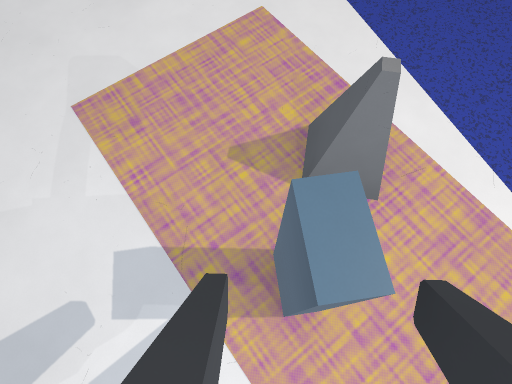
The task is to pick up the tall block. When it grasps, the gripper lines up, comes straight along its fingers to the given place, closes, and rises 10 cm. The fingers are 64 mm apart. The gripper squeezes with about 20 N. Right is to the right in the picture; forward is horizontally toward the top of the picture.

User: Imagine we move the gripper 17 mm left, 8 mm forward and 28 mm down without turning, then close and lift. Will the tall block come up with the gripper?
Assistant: No.
